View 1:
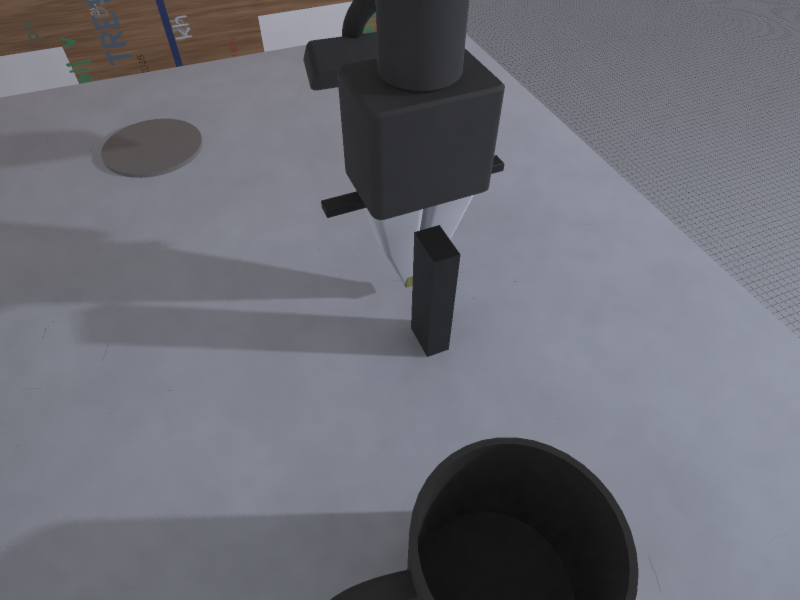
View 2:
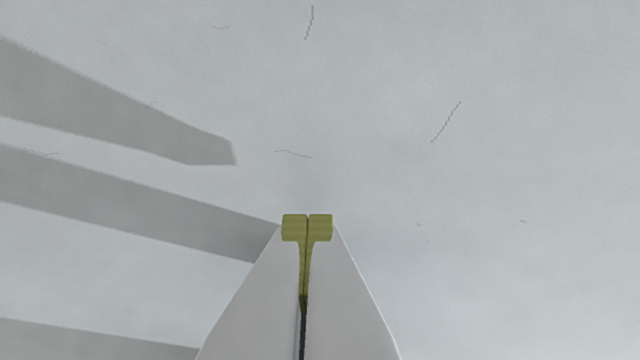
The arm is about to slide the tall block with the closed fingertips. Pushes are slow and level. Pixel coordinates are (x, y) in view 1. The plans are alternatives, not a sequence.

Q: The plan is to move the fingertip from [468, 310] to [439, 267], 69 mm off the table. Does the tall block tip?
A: Yes.

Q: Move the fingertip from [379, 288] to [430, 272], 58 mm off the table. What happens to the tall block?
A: It starts to tip over.
